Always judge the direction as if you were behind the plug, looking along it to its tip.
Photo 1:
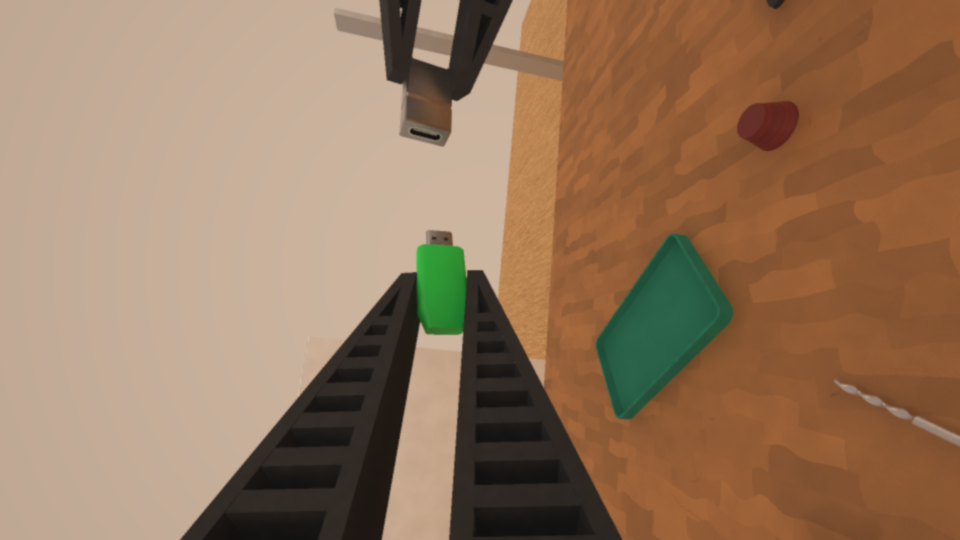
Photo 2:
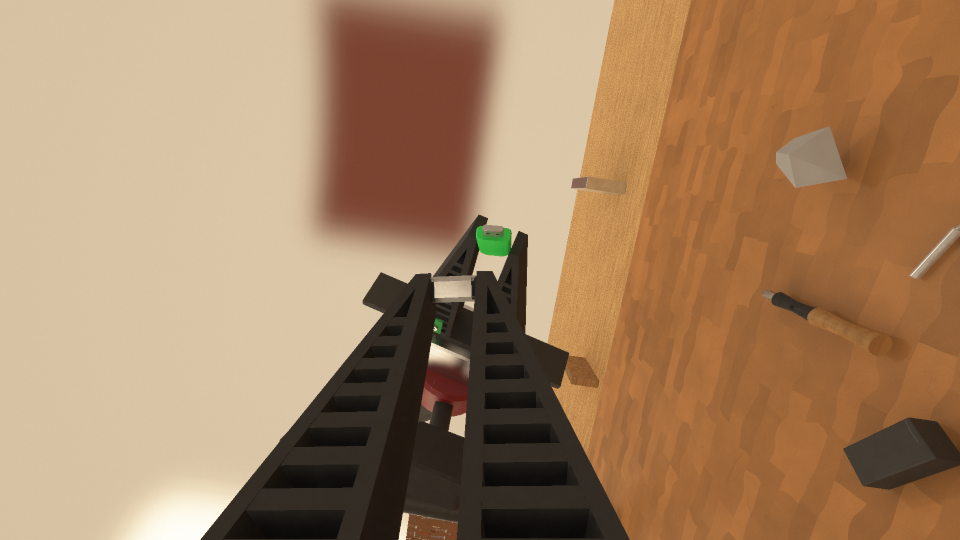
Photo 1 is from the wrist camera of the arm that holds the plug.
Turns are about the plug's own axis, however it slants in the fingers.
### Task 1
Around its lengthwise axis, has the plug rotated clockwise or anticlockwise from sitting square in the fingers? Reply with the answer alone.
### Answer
Clockwise
